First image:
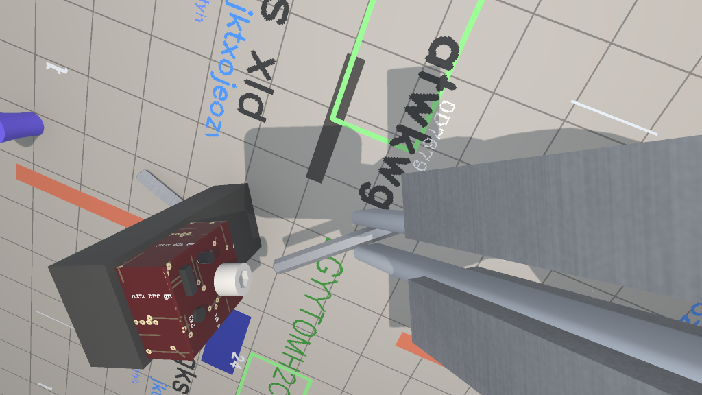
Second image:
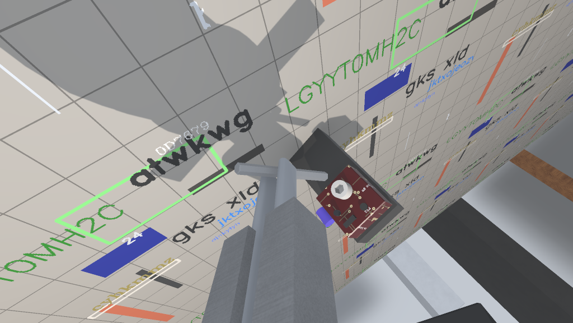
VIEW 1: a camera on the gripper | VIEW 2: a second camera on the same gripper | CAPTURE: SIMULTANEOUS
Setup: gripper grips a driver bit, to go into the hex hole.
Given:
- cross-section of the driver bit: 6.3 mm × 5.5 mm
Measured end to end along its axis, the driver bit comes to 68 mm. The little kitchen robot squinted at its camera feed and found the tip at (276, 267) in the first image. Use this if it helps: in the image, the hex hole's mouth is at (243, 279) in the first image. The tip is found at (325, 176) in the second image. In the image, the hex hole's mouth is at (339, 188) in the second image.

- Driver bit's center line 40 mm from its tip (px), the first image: (369, 235)
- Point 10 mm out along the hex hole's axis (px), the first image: (268, 278)
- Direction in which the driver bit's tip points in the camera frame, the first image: [-0.92, 0.34, 0.19]
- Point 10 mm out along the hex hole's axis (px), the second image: (332, 186)
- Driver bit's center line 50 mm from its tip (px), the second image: (265, 170)
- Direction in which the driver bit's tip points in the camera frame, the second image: [0.76, 0.10, 0.65]
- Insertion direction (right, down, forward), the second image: [0.56, 0.24, 0.79]
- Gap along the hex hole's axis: 9.4 mm
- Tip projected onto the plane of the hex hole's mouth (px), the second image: (331, 179)
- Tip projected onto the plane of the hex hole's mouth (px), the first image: (254, 267)
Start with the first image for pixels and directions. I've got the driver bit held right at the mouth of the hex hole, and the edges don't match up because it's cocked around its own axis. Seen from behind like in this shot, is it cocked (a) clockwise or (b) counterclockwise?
a
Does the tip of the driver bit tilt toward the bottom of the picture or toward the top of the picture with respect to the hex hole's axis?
Down
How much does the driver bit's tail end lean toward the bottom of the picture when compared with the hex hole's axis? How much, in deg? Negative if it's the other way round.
-16
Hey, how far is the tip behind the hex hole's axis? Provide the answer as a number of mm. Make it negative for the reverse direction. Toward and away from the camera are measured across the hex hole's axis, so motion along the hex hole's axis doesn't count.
8.3
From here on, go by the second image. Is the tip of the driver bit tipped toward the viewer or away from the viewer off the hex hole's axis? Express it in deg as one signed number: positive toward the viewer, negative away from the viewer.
11
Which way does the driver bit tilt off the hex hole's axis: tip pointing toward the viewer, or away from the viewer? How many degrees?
Toward, 11°
